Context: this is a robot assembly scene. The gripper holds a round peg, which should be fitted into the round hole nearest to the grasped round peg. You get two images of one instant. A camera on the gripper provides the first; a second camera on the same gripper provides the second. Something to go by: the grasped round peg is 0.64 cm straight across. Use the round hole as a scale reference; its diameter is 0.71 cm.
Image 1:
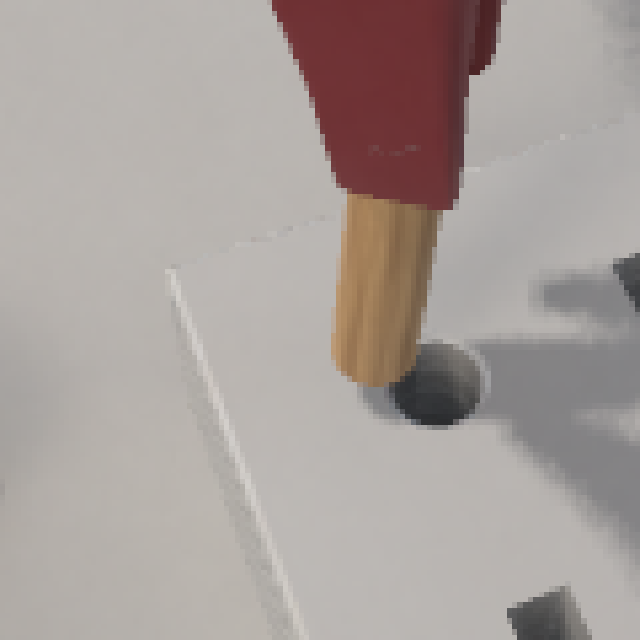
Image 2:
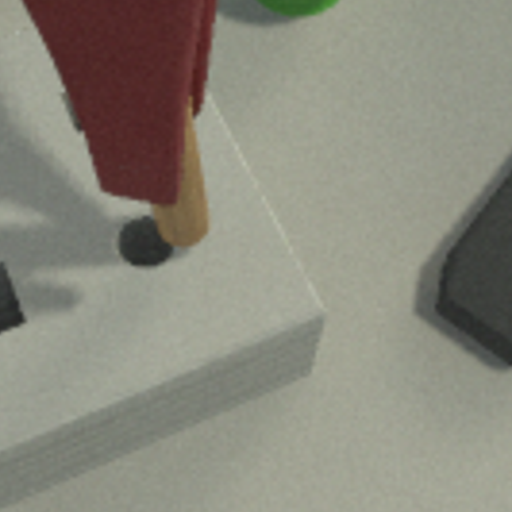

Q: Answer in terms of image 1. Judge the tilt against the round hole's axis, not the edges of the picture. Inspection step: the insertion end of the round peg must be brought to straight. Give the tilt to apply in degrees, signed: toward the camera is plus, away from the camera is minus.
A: -6°
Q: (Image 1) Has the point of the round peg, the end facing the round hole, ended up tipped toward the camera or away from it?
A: Toward the camera
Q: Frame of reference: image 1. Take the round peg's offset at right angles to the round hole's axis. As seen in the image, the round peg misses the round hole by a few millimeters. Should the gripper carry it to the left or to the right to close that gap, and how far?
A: To the right, 4.8 mm
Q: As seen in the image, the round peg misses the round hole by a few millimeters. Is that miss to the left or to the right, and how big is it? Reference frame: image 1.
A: To the left, 4.8 mm
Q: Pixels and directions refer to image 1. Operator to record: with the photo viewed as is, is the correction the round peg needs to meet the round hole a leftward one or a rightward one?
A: Rightward
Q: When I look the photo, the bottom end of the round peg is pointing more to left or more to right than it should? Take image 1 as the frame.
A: left
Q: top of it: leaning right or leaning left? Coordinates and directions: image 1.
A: right
